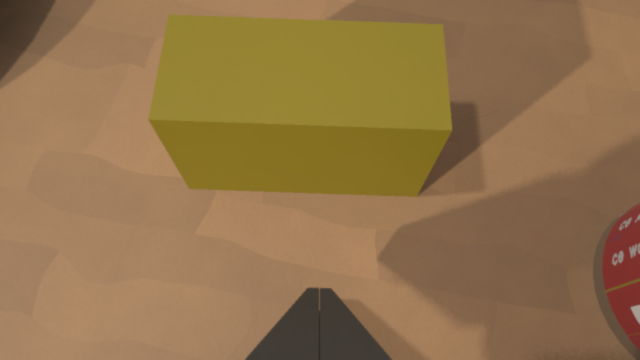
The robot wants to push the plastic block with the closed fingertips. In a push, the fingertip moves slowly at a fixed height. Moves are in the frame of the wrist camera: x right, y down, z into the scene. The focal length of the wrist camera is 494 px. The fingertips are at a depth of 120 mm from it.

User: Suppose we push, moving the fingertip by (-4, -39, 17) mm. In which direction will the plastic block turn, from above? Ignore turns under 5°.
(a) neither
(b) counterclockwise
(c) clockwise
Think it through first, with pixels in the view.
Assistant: The push goes from (319, 295) to (304, 142).
In the view, it goes mostly up.
The center of mass is at (304, 114). Projected to the push's height, it's at (304, 124).
The push's line passes through the center of mass.
Pushing up, through the center of mass, slides it with almost no turn.
Answer: a
